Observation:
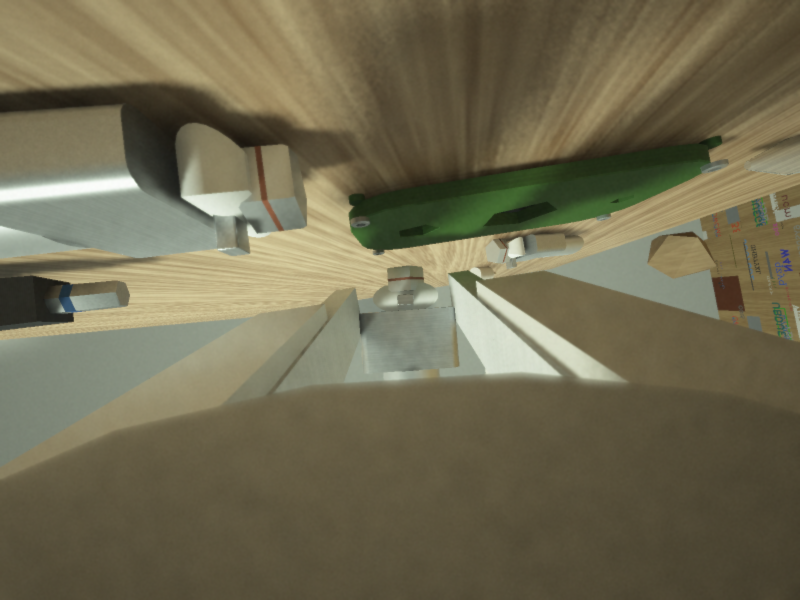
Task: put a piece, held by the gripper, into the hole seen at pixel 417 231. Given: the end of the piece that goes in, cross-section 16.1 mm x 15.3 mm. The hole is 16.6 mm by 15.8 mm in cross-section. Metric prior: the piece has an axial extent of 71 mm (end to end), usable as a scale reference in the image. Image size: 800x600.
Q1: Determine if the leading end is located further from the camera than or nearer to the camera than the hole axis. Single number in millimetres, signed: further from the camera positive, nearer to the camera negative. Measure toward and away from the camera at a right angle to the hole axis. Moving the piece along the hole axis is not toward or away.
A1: 14.3
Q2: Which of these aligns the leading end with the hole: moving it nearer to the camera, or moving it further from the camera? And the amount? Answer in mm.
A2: Nearer, 14.3 mm
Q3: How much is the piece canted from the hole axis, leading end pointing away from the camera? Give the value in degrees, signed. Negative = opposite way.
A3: 0
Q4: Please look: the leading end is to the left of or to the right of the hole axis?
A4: Left
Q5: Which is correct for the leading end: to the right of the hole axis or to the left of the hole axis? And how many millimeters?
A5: Left, 8.0 mm
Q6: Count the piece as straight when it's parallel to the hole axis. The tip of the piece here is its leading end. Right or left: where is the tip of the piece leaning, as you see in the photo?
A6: right
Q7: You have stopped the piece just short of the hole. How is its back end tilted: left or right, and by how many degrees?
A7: Left, 4°
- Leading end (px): [403, 268]
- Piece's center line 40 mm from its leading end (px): [410, 360]
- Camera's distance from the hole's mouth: 12.4 cm
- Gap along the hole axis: 11.5 mm
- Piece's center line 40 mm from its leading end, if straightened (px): [417, 359]
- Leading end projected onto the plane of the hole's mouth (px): [399, 242]
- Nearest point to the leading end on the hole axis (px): [422, 260]
